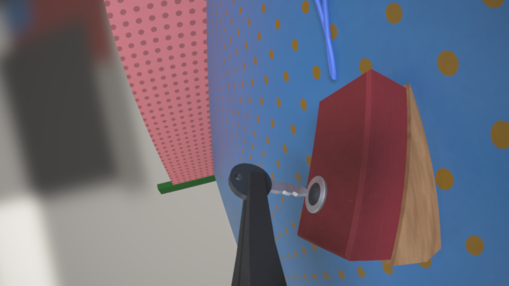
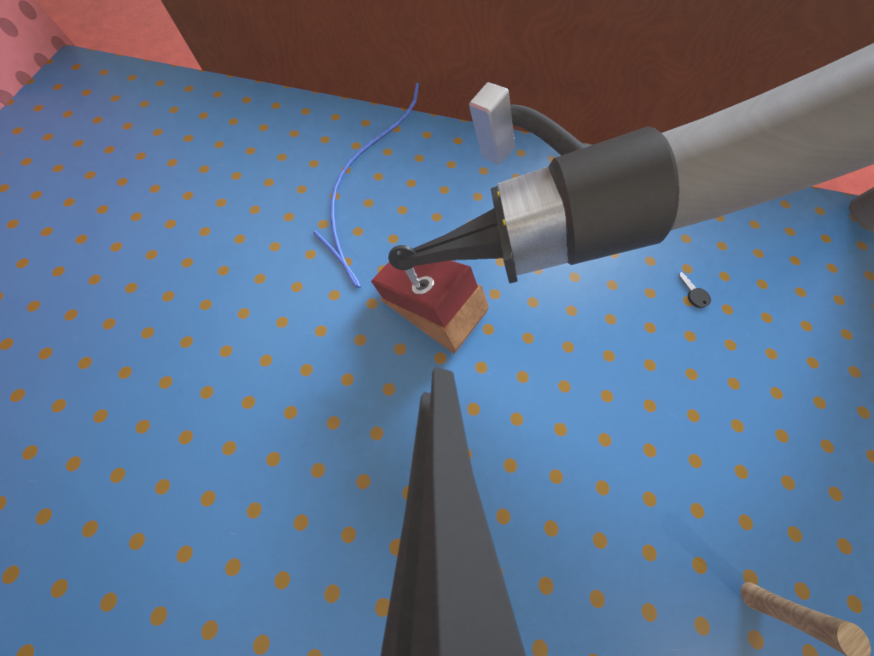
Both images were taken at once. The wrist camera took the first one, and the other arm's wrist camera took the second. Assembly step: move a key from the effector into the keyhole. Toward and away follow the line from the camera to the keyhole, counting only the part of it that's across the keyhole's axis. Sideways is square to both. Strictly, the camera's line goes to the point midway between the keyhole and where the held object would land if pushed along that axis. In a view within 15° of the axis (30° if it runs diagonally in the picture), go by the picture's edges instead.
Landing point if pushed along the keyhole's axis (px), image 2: (419, 287)
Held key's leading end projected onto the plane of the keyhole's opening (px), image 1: (310, 194)
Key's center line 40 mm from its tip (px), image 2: (399, 251)
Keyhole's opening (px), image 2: (422, 284)

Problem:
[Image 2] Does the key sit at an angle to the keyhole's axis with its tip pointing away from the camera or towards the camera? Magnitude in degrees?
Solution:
0°

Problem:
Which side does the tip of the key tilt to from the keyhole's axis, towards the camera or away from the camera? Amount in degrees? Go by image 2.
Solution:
0°
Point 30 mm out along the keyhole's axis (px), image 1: (262, 183)
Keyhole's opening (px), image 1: (314, 194)

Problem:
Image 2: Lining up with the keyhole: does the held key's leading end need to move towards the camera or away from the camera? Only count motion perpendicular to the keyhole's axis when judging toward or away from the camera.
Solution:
Away

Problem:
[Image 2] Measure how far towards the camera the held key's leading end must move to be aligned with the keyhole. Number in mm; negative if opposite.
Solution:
-2.0
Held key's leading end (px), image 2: (418, 286)
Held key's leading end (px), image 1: (307, 193)
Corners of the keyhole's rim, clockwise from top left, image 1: (314, 187), (316, 187), (314, 200), (311, 200)
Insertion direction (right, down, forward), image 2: [0.34, 0.56, 0.75]

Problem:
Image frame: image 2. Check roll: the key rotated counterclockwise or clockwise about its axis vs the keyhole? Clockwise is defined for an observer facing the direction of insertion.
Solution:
Counterclockwise

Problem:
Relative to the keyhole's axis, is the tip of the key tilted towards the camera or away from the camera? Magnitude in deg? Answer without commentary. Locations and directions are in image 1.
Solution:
0°
